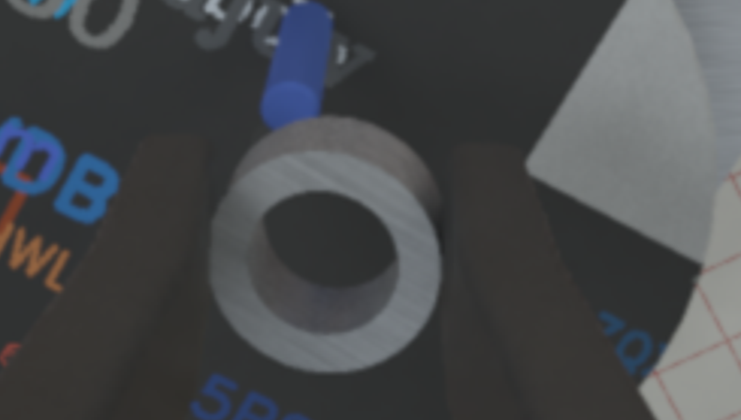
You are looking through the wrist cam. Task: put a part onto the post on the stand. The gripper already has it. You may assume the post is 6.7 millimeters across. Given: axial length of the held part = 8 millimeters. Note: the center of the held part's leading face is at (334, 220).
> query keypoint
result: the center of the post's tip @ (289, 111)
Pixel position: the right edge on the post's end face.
(313, 114)
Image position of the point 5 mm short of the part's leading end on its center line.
(327, 245)
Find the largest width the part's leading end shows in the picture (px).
222
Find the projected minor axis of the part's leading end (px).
204
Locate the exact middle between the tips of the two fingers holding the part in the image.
(329, 218)
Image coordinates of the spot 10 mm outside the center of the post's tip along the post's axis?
(280, 155)
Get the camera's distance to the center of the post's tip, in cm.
14.9 cm
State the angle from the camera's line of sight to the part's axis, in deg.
30
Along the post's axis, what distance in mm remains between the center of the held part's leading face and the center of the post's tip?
8.9 mm
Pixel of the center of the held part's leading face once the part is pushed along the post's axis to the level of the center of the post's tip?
(339, 177)
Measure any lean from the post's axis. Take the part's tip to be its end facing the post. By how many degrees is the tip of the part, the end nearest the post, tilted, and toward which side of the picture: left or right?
5° to the right
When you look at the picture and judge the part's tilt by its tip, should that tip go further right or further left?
The tip should go further left.
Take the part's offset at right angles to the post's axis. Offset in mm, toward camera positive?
-7.2 mm
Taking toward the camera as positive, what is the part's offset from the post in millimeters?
-7.2 mm
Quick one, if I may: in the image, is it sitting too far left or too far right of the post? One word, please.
right
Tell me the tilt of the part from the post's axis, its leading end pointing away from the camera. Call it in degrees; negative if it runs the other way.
2
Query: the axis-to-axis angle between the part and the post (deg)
6
